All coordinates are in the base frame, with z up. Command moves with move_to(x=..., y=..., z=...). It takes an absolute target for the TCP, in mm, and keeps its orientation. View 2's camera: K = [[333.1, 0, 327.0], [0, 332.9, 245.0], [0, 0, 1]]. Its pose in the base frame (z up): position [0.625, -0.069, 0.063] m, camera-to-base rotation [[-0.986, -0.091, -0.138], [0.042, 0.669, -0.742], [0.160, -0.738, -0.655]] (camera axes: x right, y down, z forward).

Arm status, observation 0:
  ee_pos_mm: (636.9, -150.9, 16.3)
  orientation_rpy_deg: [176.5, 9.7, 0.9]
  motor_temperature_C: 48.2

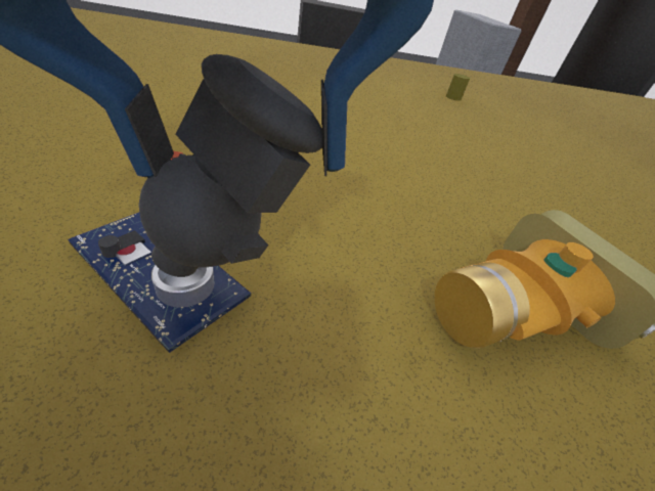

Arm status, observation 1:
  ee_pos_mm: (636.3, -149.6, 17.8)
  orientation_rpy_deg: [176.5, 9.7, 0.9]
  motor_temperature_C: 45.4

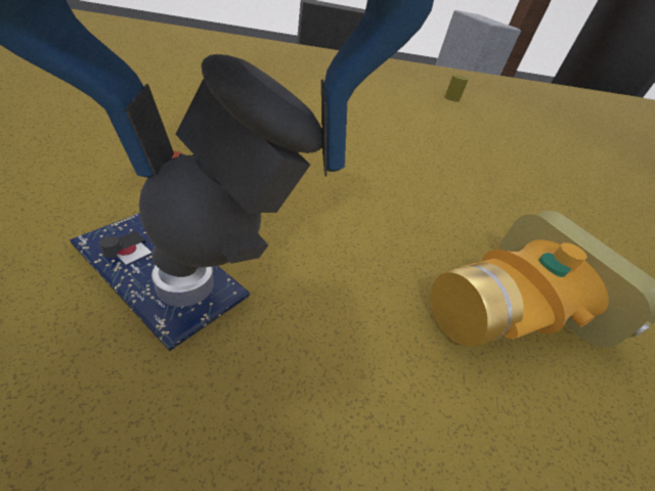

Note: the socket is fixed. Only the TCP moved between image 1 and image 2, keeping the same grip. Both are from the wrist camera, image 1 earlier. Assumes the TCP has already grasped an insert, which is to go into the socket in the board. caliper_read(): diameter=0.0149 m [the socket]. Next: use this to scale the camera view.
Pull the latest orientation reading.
[176.5, 9.7, 0.9]
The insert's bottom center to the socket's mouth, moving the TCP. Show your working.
Now at (636.3, -149.6, 17.8)
Move by (0.3, -5.9, -9.8)
x: 636.3 + 0.3 = 636.6
y: -149.6 - 5.9 = -155.5
z: 17.8 - 9.8 = 8.0
Answer: move_to(x=636.6, y=-155.5, z=8.0)
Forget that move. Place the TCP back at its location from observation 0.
move_to(x=636.9, y=-150.9, z=16.3)
